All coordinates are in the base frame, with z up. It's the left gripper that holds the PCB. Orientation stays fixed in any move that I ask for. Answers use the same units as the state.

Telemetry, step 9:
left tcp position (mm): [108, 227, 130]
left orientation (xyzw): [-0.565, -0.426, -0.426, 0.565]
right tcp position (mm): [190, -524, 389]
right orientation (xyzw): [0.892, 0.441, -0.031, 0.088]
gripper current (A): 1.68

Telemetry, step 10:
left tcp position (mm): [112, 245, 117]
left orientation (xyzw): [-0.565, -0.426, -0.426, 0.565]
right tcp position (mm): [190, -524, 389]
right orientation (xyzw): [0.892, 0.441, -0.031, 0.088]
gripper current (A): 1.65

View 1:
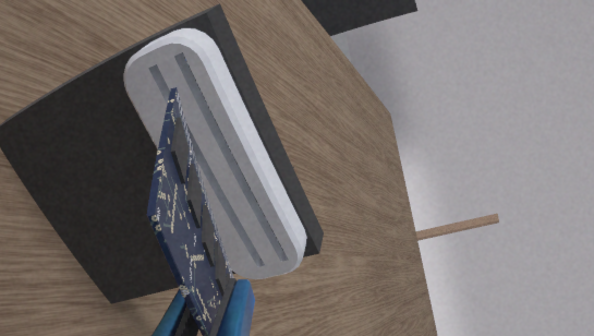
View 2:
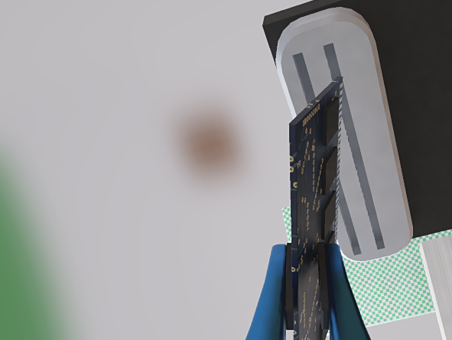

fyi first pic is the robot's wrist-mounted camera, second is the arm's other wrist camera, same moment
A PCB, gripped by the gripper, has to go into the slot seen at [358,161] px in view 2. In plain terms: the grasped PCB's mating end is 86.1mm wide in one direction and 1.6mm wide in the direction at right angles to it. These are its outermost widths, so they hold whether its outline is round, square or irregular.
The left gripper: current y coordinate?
245 mm

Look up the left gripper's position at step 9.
[108, 227, 130]

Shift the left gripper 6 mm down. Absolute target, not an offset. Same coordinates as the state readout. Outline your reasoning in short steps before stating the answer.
Now at [112, 245, 117]
Move by [0, 0, -6]
x: 112 + 0 = 112
y: 245 + 0 = 245
z: 117 - 6 = 111
So: [112, 245, 111]
